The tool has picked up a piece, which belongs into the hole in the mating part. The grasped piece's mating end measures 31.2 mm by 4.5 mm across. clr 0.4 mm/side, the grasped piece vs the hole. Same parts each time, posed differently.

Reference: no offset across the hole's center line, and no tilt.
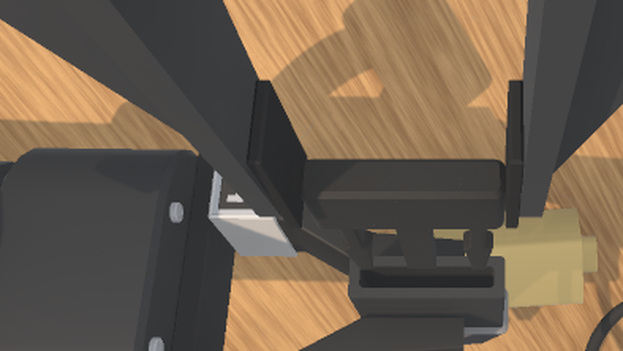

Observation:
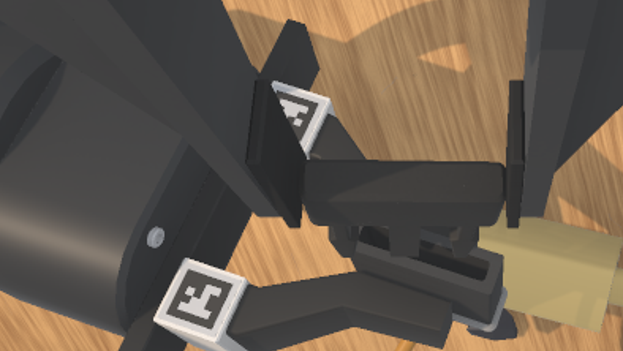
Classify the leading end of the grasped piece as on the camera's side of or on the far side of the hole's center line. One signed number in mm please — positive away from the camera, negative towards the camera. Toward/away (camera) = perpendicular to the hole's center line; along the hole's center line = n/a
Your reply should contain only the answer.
-1.7

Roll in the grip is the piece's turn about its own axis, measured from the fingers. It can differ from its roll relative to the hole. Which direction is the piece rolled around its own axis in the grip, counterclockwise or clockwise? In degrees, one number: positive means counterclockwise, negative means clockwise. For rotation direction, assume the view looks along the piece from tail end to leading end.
2

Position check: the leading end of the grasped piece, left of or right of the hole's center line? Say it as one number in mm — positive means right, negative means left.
-4.0

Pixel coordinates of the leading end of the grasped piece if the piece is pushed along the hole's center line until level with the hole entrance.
(408, 262)

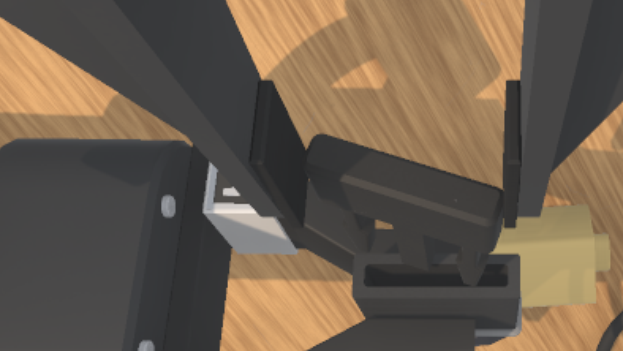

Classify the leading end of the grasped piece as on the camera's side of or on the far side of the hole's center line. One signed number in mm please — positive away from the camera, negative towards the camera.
4.6

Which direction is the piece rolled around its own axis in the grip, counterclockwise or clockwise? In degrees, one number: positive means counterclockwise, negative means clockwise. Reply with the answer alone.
-18

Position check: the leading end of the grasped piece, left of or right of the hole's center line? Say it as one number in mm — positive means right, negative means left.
-2.9

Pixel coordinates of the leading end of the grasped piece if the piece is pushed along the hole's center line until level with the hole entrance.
(419, 259)

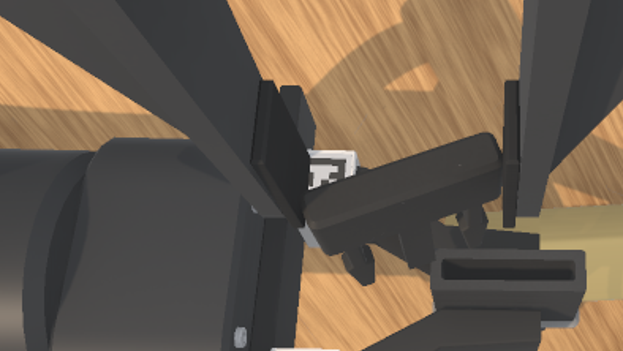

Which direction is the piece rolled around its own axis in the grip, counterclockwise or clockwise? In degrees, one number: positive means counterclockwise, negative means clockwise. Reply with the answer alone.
21

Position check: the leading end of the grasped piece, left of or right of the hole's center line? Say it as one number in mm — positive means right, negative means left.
-20.1

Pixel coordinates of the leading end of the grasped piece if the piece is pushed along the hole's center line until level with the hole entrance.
(423, 273)
